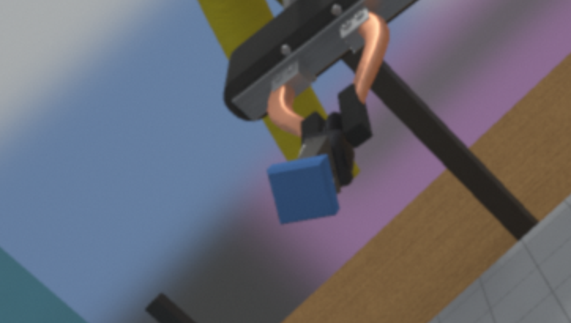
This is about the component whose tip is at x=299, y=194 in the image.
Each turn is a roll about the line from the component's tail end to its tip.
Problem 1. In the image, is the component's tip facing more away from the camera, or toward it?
toward

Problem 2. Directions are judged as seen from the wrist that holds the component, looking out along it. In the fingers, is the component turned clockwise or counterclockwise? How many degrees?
counterclockwise, 25°

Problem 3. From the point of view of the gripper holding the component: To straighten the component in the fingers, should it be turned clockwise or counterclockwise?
clockwise
